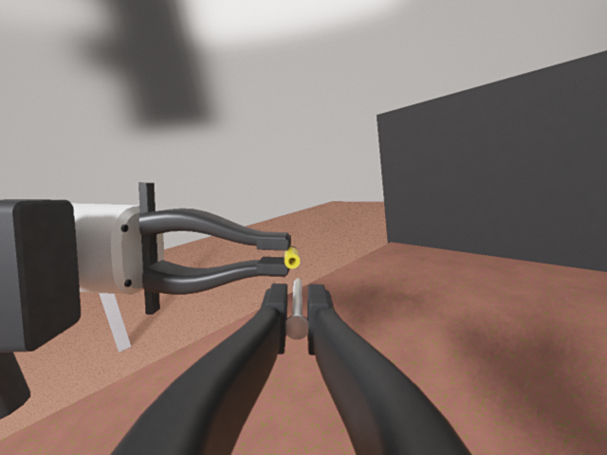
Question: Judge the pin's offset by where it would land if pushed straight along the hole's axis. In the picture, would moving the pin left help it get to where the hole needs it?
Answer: Yes
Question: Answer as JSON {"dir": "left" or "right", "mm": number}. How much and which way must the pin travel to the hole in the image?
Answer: {"dir": "left", "mm": 1.8}
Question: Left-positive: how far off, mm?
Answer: -1.8 mm
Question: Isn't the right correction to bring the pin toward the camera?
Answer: Yes
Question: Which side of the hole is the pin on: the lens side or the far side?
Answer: the far side
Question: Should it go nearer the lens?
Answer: Yes
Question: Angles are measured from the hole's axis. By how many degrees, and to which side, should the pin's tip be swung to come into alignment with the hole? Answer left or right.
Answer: 4 degrees, left
